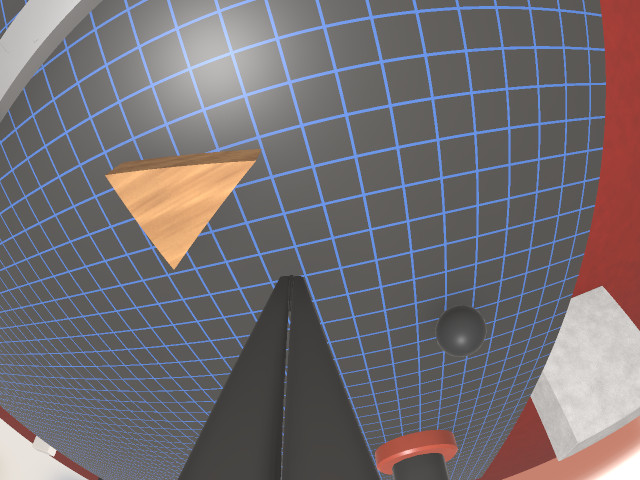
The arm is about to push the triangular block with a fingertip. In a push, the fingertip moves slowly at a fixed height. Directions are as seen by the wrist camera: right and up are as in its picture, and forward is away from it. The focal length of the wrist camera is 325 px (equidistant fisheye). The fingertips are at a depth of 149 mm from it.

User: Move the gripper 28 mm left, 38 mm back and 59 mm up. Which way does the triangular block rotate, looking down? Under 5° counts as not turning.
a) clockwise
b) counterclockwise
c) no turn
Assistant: b

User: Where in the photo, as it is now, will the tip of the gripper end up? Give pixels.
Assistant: [210, 132]

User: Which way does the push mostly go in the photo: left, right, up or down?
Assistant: up

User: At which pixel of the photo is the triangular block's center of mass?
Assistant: [178, 197]
